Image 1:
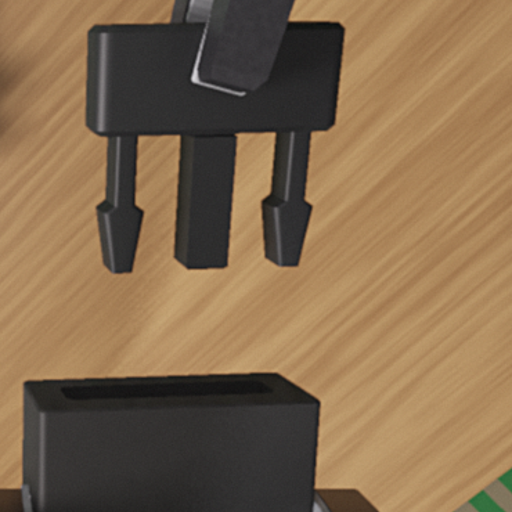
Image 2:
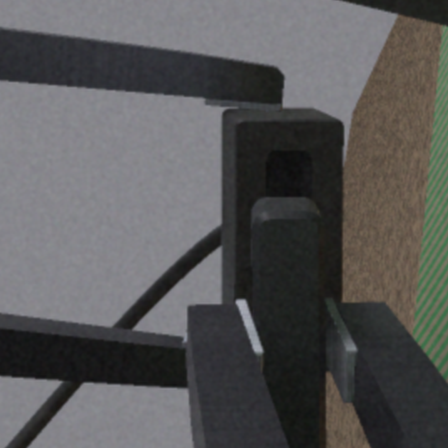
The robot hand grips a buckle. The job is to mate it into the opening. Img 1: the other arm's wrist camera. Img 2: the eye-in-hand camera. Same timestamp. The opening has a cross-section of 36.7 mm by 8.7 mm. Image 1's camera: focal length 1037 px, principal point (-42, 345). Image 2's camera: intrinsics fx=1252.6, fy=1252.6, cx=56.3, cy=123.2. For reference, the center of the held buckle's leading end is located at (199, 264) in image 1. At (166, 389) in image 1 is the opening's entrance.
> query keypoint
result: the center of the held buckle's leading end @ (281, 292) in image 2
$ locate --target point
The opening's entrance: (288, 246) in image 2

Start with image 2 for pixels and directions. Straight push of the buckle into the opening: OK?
No. Swing the buckle's back end 6° right, pivoting on its leading end. Shift the buckle 4.4 mm right and 3.7 mm up in the image. Then slide it straight in.
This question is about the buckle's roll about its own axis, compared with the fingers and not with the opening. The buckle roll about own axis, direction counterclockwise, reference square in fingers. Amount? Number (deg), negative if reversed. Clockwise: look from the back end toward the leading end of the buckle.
1
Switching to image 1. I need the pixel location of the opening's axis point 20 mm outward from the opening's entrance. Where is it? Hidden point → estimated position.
(170, 277)
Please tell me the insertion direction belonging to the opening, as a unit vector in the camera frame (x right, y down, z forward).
[0.01, 0.97, 0.23]
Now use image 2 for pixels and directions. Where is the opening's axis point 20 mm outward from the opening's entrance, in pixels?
(305, 268)
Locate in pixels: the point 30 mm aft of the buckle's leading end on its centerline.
(287, 334)
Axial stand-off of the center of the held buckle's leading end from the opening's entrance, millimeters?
22.7 mm
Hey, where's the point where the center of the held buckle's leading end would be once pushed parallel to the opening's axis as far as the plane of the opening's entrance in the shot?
(265, 265)
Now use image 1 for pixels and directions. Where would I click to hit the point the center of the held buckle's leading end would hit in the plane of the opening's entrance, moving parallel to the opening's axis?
(194, 395)
